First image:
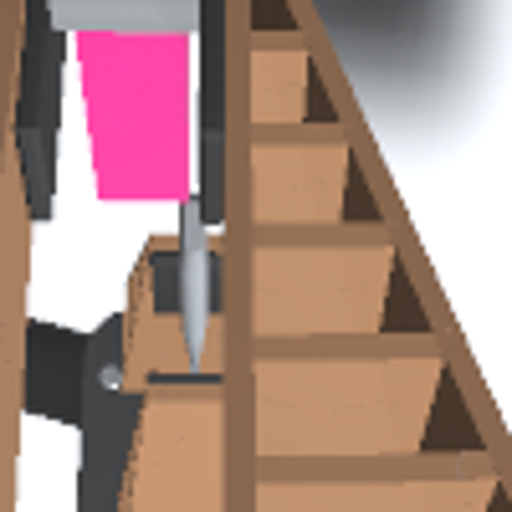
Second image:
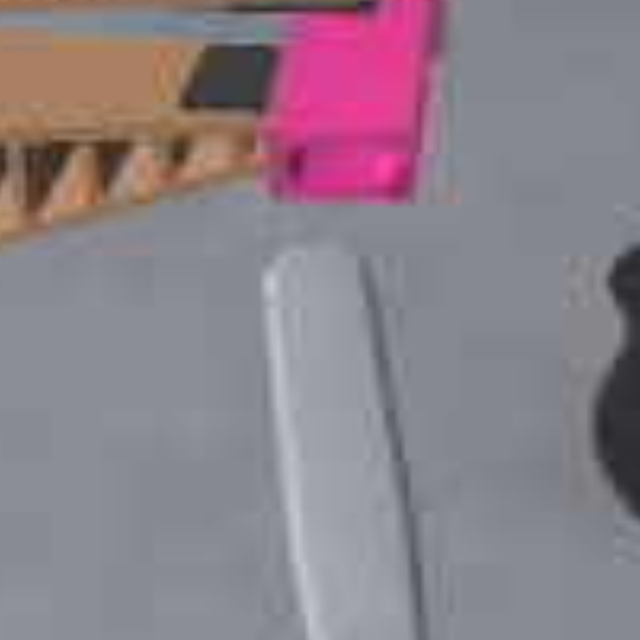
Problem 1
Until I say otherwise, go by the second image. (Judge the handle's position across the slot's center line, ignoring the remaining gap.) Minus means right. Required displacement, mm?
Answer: -1.0 mm

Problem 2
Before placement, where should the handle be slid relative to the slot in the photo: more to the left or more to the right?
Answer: It should be slid more to the right.

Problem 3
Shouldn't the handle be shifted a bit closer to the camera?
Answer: No

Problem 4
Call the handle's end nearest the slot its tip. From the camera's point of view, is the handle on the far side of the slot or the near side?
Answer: The near side

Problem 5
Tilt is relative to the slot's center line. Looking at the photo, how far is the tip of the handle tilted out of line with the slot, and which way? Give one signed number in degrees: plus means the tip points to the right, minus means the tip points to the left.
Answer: -10°
